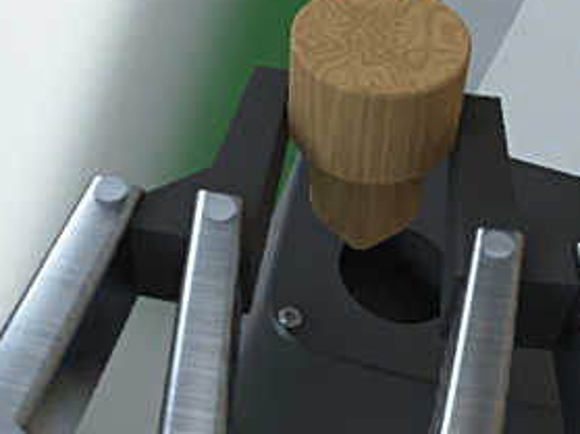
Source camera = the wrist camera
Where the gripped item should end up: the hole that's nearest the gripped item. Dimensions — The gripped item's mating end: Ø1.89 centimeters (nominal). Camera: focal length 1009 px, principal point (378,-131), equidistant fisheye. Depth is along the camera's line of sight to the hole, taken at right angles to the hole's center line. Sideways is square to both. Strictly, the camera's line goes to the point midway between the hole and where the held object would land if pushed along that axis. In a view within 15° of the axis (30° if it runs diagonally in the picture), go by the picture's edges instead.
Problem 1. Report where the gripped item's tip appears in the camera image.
(360,238)
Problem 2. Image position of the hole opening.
(398,272)
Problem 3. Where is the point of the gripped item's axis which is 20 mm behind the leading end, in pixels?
(368,163)
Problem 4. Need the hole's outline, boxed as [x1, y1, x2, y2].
[338, 224, 456, 324]
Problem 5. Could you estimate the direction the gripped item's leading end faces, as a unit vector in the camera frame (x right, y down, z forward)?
[-0.08, 0.87, 0.49]
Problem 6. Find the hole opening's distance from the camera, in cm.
20.0 cm
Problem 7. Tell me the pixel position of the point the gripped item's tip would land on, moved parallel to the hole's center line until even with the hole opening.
(339,280)
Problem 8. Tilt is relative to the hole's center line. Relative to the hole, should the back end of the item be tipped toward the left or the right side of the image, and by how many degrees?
Toward the right side, 13 degrees
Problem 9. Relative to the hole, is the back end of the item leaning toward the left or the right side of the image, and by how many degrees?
Toward the left side, 13 degrees
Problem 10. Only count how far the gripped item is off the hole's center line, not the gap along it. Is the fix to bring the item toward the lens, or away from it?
Away from the lens, 8.4 mm.
